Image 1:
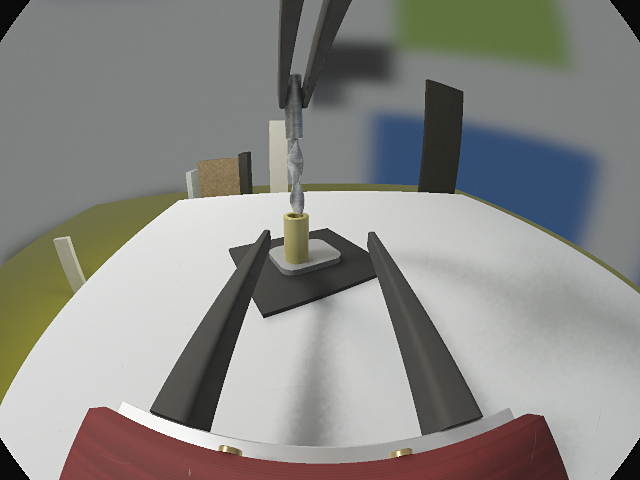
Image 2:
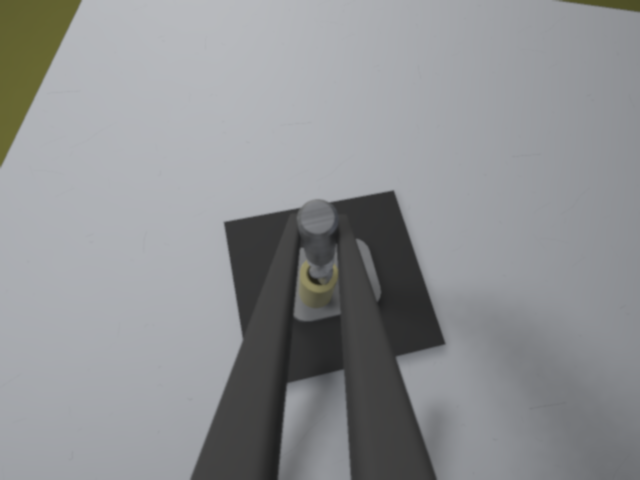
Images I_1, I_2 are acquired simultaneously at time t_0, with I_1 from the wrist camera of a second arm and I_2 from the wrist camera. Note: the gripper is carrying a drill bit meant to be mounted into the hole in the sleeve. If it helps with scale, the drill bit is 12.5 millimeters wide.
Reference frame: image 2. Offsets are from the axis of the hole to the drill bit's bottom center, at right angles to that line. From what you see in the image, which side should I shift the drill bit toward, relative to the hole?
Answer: The left
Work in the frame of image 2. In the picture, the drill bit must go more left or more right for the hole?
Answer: More left
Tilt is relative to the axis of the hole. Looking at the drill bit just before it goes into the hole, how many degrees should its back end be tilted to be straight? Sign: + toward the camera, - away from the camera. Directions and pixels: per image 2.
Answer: -8°
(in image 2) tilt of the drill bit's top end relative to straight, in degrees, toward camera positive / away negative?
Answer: +8°
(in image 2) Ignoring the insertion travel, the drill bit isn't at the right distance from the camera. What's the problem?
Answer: It's too close to the camera.
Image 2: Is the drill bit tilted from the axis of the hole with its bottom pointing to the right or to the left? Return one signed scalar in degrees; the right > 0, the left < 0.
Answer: 3
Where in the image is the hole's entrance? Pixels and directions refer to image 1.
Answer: [295, 215]
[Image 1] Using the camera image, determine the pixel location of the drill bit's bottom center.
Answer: [297, 211]
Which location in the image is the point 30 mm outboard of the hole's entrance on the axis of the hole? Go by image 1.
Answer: [295, 179]
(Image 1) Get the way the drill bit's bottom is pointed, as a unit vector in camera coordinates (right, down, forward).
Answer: [0.01, 0.84, 0.54]
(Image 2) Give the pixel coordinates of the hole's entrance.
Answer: [319, 273]
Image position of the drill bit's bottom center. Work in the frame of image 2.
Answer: [321, 274]
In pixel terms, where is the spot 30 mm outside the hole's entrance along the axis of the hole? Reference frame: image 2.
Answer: [322, 256]
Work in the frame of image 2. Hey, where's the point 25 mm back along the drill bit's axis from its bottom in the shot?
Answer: [321, 266]
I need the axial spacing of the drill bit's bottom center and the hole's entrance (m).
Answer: 0.0034
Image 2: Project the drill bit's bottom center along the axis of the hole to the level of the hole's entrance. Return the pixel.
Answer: [321, 276]
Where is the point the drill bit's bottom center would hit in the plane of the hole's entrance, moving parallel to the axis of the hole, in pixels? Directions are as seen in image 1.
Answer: [297, 215]
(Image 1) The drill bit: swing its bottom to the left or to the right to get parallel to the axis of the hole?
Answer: Left
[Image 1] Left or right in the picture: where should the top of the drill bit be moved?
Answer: Right
